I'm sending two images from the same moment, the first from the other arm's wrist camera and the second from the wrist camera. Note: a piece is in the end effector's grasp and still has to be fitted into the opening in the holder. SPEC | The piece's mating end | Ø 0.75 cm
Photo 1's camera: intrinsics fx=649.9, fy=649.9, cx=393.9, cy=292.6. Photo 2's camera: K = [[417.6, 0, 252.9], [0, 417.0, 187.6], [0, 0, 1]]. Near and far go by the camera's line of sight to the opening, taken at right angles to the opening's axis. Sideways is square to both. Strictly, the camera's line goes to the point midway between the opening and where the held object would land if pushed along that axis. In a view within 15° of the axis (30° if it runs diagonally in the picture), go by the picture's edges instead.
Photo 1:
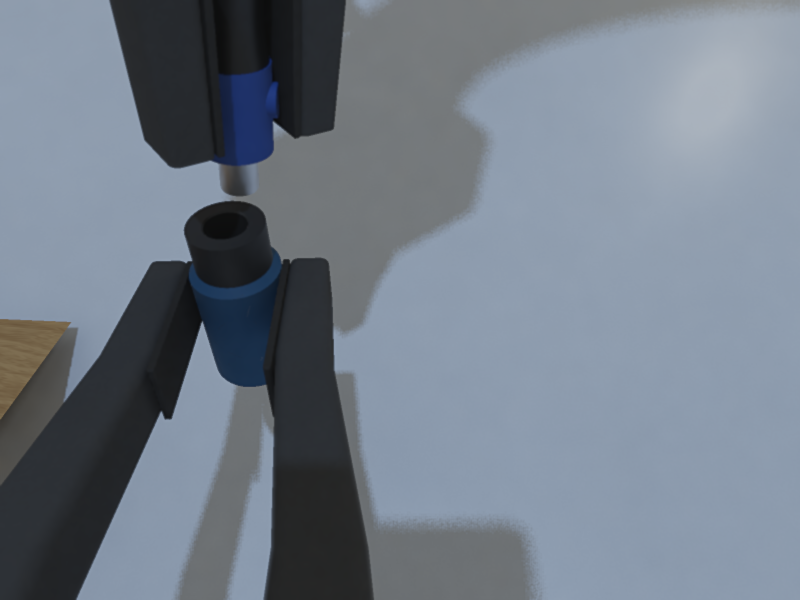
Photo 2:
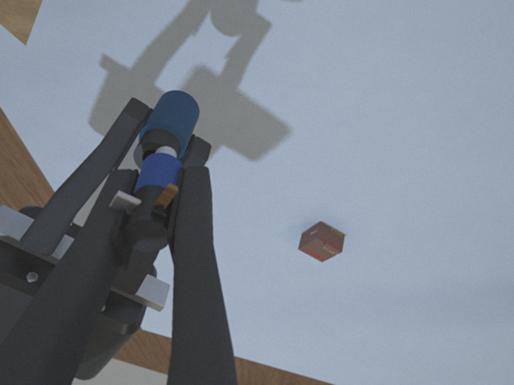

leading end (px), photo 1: (239, 186)
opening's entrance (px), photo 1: (225, 224)
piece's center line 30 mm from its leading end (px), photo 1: (229, 30)
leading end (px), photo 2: (166, 154)
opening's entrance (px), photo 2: (154, 159)
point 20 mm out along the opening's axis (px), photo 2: (136, 194)
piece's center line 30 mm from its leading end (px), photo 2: (152, 212)
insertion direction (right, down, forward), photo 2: [0.10, -0.63, 0.77]
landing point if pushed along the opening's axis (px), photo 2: (168, 149)
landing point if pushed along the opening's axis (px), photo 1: (242, 200)
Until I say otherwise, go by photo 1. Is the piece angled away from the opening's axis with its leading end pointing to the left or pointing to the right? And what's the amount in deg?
left, 7°
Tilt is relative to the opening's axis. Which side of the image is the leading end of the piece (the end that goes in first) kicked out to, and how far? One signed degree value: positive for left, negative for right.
7°
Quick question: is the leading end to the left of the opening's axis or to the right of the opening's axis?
right
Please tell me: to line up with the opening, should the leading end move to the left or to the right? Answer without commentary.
left
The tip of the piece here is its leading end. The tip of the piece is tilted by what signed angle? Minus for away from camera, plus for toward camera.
+2°
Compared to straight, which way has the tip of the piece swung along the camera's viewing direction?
Toward the camera
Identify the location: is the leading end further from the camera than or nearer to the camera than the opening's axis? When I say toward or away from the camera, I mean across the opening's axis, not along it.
further
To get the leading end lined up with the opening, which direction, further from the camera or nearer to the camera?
nearer
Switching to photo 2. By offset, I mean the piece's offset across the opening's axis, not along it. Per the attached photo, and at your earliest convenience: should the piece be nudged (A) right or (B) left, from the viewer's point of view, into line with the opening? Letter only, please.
B
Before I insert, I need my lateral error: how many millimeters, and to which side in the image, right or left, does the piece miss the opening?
3.1 mm, right
